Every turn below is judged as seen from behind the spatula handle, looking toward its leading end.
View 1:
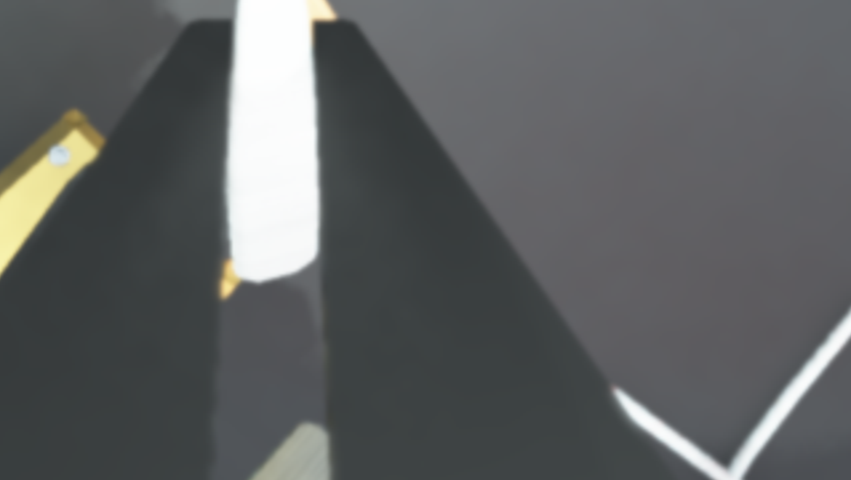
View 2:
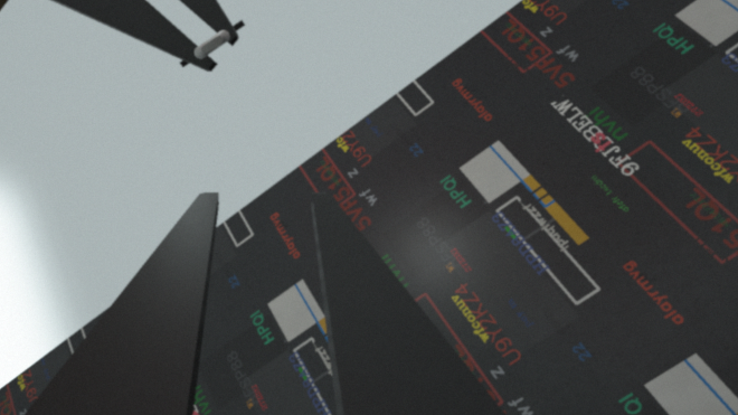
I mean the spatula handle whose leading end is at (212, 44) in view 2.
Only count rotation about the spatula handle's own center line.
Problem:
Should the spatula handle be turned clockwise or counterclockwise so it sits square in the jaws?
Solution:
Clockwise
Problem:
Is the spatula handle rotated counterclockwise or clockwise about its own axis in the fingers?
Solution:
Counterclockwise
